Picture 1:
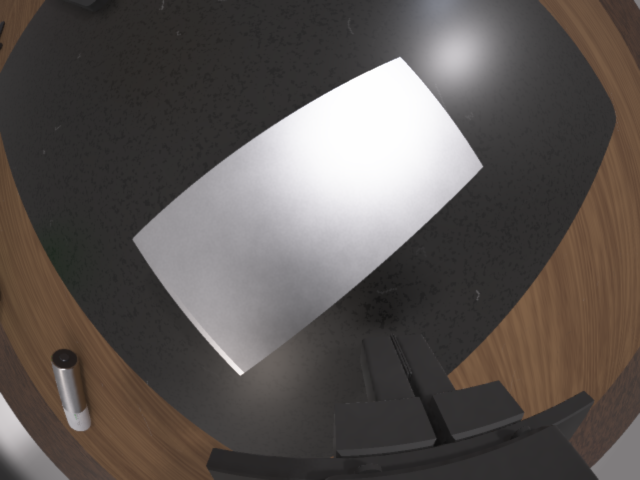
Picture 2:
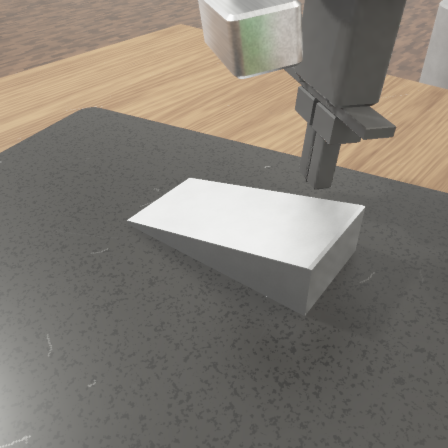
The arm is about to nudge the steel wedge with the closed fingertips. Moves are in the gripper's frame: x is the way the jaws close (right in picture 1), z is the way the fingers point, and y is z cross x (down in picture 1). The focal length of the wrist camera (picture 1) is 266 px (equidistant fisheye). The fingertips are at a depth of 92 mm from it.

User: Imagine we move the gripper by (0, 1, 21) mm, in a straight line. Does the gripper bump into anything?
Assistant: Yes

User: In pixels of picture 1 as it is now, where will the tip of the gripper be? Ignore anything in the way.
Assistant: (380, 324)

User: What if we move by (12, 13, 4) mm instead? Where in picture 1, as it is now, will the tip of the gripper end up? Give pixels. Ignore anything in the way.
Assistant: (411, 365)
